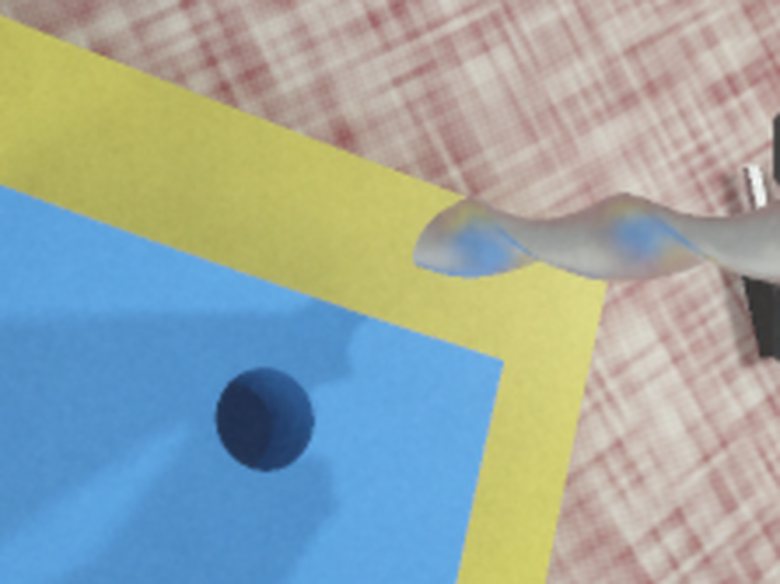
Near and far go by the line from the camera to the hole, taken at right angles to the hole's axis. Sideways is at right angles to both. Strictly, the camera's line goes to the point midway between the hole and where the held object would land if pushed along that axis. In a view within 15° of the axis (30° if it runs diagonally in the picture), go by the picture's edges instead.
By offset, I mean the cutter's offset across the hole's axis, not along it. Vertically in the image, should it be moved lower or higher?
Lower

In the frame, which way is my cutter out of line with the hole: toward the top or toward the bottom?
top

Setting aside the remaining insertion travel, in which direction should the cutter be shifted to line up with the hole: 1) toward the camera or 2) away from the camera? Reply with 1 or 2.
1

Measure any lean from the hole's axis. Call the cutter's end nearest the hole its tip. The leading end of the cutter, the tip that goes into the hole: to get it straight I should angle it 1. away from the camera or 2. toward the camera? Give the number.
1

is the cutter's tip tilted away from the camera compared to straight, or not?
no

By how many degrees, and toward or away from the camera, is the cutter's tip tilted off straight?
17 degrees, toward the camera.

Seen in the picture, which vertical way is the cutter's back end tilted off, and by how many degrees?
Down, 16°
